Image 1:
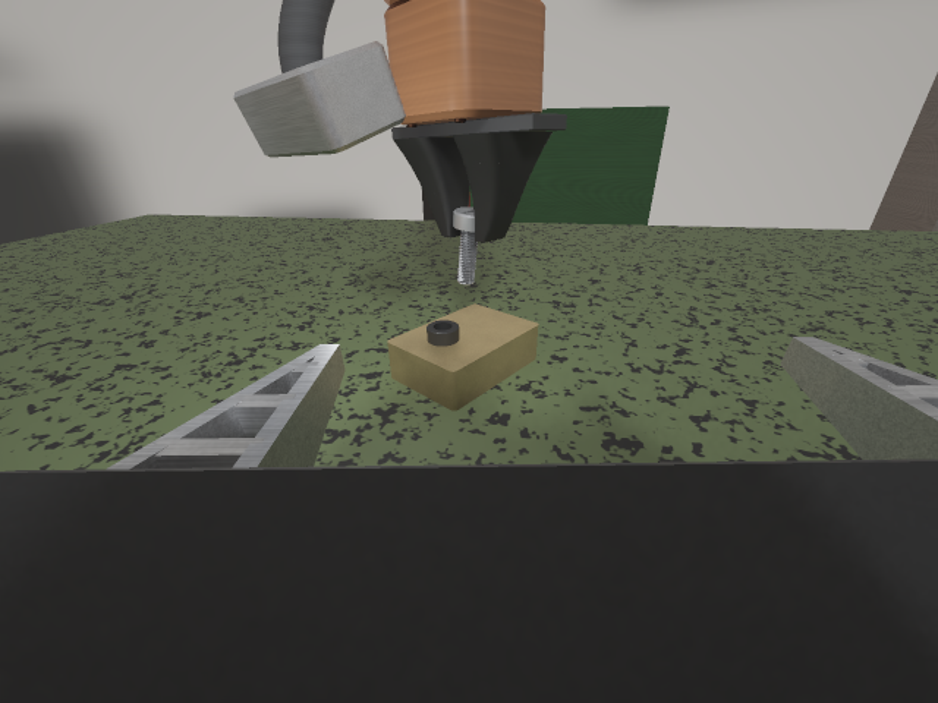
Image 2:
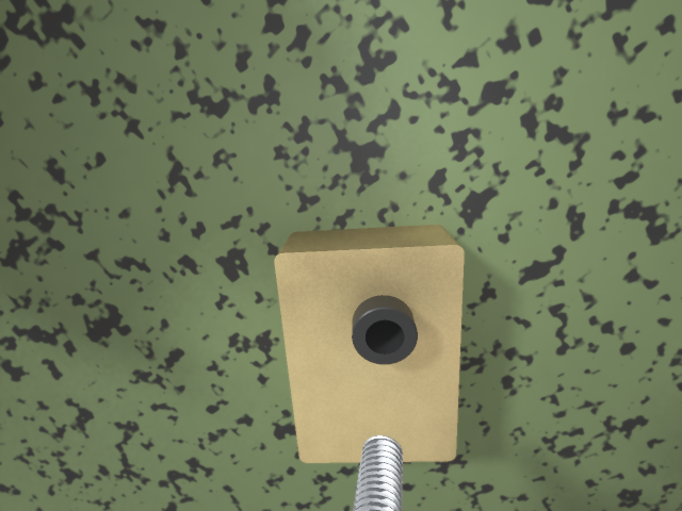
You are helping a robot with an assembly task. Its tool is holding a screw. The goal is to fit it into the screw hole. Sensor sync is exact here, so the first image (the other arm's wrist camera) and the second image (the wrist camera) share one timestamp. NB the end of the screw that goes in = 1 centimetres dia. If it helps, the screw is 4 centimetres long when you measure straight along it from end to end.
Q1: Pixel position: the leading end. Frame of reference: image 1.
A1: (465, 281)

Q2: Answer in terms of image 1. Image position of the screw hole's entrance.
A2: (442, 326)

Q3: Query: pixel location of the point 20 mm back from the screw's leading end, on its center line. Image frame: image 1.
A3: (468, 248)

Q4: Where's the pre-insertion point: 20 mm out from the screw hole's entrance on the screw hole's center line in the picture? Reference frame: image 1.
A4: (441, 293)

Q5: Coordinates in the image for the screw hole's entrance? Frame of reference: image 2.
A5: (384, 337)

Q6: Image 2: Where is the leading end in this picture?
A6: (382, 450)

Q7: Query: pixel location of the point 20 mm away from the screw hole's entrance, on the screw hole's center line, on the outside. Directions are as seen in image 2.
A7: (390, 382)

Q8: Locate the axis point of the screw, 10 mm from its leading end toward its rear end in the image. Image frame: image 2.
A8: (379, 487)

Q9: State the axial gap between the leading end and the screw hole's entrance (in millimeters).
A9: 22.9

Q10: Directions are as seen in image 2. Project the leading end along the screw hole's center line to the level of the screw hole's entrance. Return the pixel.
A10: (377, 388)

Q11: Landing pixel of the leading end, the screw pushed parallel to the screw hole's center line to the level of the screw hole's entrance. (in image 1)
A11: (466, 318)

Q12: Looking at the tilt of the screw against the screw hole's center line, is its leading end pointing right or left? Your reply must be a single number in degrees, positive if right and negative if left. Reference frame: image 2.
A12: 7.4

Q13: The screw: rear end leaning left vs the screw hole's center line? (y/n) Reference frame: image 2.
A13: Yes

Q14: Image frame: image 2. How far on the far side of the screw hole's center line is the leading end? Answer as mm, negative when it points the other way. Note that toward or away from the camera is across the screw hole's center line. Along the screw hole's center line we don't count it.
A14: 17.3

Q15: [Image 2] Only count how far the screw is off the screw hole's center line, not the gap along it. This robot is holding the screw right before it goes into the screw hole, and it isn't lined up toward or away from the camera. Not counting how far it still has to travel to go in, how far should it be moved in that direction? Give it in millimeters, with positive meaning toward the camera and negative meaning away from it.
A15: +17.3 mm

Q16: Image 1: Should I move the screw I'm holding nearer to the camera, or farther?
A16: I should move it nearer.

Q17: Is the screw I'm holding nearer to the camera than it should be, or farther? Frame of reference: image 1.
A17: It's farther than it should be.
